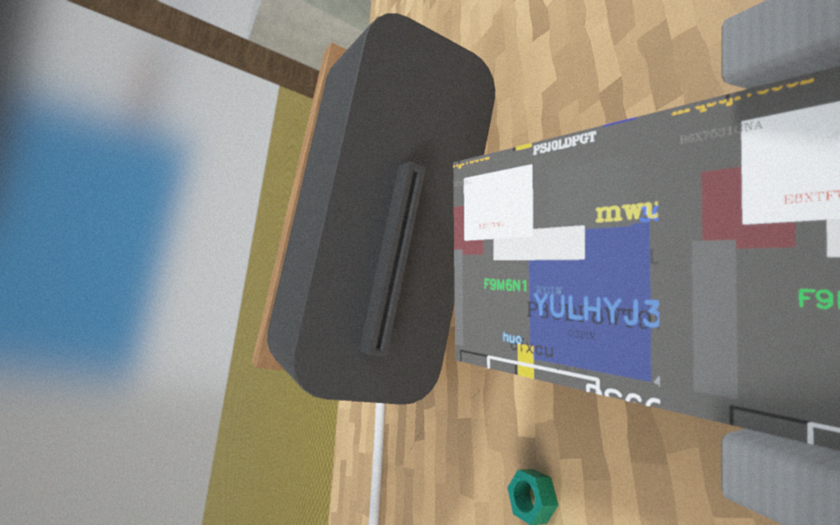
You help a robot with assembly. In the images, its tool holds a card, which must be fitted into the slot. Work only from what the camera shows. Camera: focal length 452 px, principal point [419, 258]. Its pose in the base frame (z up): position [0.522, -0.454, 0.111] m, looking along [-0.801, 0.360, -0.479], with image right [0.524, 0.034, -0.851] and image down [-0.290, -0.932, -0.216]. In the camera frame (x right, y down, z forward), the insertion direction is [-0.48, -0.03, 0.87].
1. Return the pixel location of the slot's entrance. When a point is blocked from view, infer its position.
[398, 258]
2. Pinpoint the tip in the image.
[454, 261]
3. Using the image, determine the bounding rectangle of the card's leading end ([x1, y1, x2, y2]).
[452, 167, 456, 355]
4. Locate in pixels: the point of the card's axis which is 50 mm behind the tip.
[639, 259]
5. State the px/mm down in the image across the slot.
3.3
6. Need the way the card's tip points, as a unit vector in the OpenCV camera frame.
[-0.64, 0.01, 0.77]
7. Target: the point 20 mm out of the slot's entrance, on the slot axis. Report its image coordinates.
[432, 260]
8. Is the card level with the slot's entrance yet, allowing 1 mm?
no
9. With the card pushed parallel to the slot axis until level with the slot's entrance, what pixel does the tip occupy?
[423, 259]
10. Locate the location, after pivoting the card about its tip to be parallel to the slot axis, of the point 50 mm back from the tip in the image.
[611, 270]
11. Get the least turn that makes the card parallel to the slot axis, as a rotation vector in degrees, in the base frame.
[-3, -9, -4]
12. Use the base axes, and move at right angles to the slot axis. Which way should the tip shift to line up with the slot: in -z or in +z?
+z
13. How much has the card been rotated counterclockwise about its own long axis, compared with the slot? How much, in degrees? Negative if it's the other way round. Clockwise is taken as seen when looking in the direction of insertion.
+13
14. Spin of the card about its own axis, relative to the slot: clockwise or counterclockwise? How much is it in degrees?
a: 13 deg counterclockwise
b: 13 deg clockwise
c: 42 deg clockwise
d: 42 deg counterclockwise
a
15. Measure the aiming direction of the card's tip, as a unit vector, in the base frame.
[-0.95, 0.25, 0.17]
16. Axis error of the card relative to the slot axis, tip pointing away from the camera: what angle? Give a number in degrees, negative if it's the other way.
-10
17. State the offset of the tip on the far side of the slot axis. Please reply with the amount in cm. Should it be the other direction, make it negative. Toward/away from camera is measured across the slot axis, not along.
+0.86
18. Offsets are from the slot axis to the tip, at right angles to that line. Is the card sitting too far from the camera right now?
Yes
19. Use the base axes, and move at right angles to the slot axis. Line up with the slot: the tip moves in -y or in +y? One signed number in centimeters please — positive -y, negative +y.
+0.15
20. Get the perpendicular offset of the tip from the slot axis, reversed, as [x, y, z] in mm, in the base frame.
[-0.5, -1.5, 8.4]
